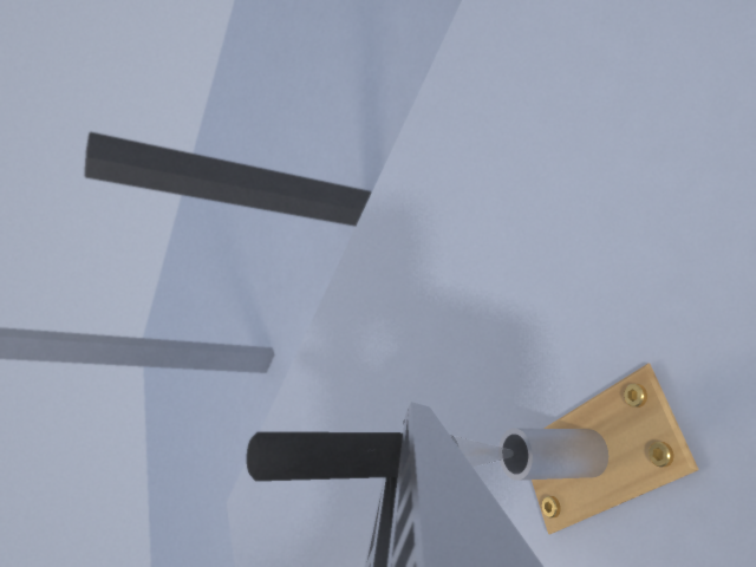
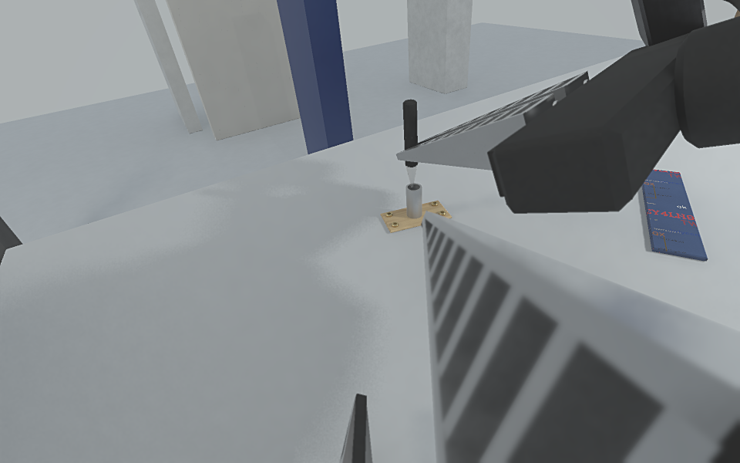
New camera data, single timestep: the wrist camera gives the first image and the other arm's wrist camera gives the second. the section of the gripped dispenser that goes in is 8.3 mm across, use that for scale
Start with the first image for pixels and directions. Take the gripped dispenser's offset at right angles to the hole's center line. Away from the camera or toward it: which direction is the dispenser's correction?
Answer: Toward the camera.

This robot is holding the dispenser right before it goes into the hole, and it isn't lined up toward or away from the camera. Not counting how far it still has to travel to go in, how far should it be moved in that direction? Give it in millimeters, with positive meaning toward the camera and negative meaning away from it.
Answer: +1.2 mm

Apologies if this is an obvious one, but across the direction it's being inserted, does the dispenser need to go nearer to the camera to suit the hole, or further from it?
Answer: nearer
